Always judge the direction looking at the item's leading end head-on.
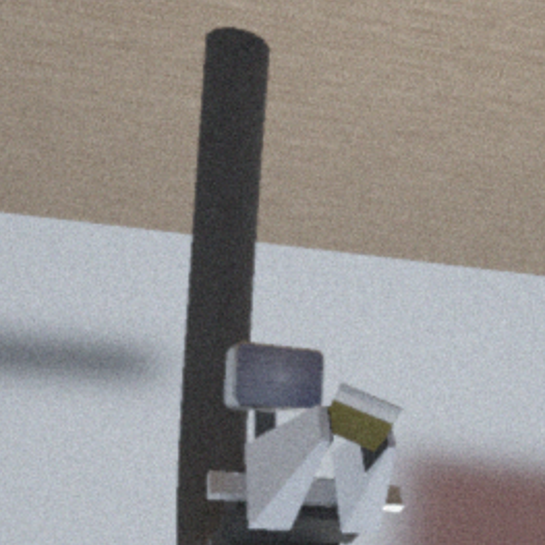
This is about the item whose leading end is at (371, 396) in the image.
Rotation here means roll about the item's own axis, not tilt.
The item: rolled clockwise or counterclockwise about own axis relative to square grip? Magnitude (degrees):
clockwise, 24 deg

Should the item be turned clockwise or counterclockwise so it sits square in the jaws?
counterclockwise
